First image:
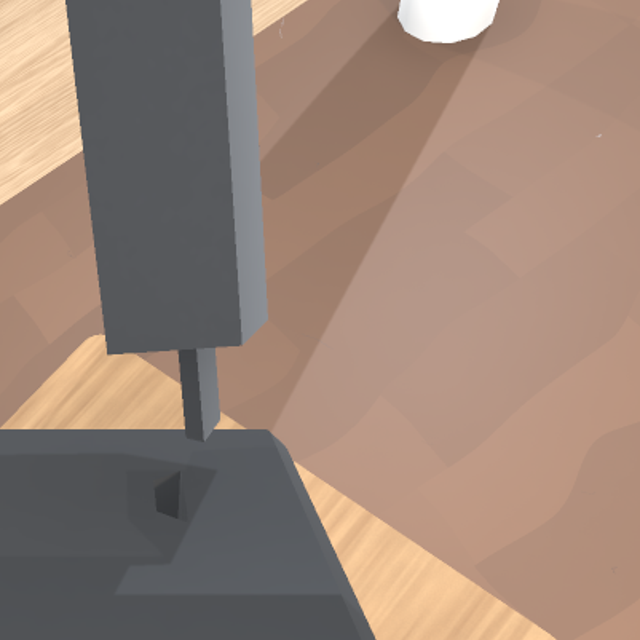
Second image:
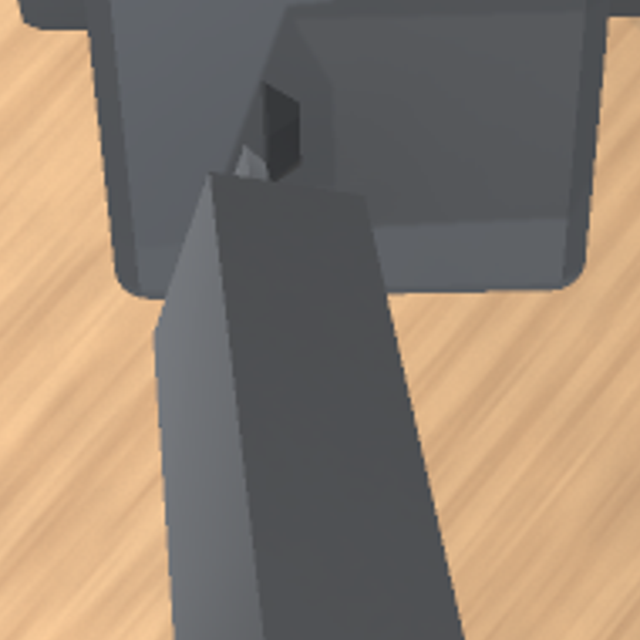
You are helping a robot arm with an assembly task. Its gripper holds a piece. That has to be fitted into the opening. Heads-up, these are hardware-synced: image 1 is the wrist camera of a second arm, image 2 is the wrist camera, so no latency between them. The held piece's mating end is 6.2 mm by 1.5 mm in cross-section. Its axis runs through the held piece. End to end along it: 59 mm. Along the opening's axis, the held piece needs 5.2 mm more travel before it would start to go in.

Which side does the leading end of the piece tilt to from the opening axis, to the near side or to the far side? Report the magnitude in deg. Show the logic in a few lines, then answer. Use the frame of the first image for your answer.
If it were straight, the piece would be seen about 64° from end-on
It's seen about 75° from end-on
Its tail end leans 75 - 64 = 11° to the far side, so its leading end points to the near side
Final answer: Near side, 11°
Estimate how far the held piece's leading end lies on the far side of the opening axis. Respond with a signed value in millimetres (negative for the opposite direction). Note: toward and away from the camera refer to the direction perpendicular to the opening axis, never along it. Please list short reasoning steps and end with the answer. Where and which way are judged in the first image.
The first image: leading end at (202, 431), opening at (169, 495)
The second image: leading end at (243, 184), opening at (281, 135)
Let g be the gap along the axis, d the offset away from the first image's camera, and s the offset to the right in the first image
s ≈ 2.2 mm
In the first image it looks 4.8 mm out along the axis: 0.85 g + 0.52 d - 0.01 s = 4.8
In the second image it looks 3.0 mm out along the axis: 0.46 g + 0.88 d - 0.06 s = 3.0
Solving: g = 5.1 mm, d = 0.9 mm
Final answer: 0.9
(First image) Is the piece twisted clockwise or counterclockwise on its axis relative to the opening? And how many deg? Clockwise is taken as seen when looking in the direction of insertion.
Clockwise, 18°
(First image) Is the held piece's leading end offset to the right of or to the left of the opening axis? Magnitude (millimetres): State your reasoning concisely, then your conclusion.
Leading end at (202, 431), opening at (169, 495)
Gap along the axis ≈ 5.2 mm
Pushed straight in, it lands at (198, 491)
Its miss has a component of 28.4 px right
Scale that way ≈ 13.14 px/mm
Offset = 28.4 / 13.14 = 2.2 mm
Final answer: Right, 2.2 mm
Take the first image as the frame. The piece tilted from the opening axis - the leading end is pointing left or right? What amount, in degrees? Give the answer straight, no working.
Right, 8°
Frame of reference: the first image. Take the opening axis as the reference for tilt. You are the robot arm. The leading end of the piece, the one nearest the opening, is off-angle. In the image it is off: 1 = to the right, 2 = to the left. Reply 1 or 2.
1
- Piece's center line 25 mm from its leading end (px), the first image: (170, 48)
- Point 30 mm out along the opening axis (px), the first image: (190, 33)
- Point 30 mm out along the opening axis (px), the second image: (274, 448)
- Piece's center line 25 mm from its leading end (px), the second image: (292, 536)
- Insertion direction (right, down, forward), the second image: [0.00, -0.54, 0.84]
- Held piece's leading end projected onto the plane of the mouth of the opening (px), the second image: (246, 143)
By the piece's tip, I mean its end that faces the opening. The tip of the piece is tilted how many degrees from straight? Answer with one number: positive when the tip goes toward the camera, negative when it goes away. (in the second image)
+12°
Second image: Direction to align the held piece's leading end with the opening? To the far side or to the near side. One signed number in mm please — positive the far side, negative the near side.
-0.7
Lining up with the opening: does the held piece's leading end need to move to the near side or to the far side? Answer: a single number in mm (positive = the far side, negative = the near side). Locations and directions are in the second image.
-0.7
